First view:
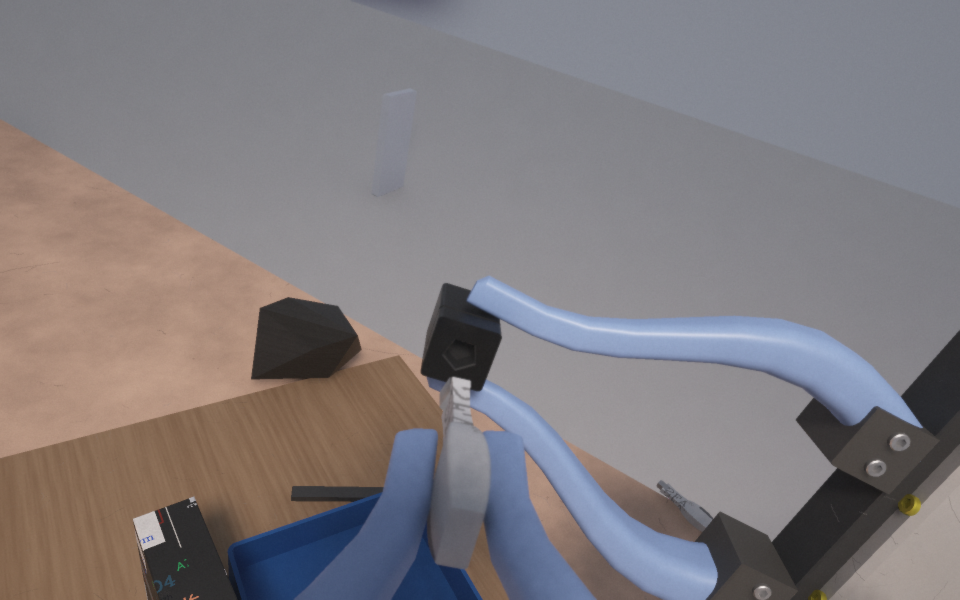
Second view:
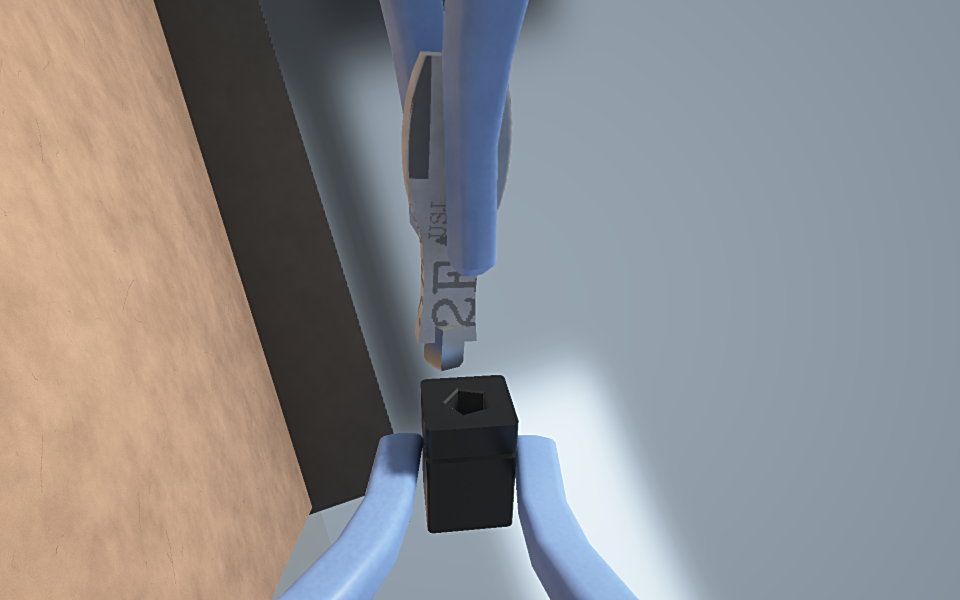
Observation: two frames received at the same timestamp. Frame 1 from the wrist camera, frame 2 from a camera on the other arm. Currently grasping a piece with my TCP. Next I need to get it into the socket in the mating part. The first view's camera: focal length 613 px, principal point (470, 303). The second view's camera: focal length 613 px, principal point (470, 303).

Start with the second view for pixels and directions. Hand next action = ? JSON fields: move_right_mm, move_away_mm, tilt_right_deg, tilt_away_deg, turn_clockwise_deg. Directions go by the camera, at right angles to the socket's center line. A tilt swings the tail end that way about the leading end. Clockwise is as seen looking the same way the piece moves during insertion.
{"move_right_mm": 4.1, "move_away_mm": 0.8, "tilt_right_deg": -3, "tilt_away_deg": 1, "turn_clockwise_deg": 4}
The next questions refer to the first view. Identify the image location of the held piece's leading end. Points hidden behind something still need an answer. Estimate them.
(455, 388)
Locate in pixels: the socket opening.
(460, 354)
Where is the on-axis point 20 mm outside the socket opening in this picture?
(459, 398)
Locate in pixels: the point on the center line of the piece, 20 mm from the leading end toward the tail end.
(456, 436)
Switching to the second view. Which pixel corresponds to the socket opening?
(467, 400)
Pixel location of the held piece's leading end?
(444, 362)
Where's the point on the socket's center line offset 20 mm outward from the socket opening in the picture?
(469, 298)
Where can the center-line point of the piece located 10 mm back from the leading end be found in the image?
(446, 309)
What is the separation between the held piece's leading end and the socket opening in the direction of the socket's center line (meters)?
0.0084
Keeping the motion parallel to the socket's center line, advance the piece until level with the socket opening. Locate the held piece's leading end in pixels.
(444, 403)
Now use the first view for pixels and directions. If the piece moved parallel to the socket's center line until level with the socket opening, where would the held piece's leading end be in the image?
(456, 370)
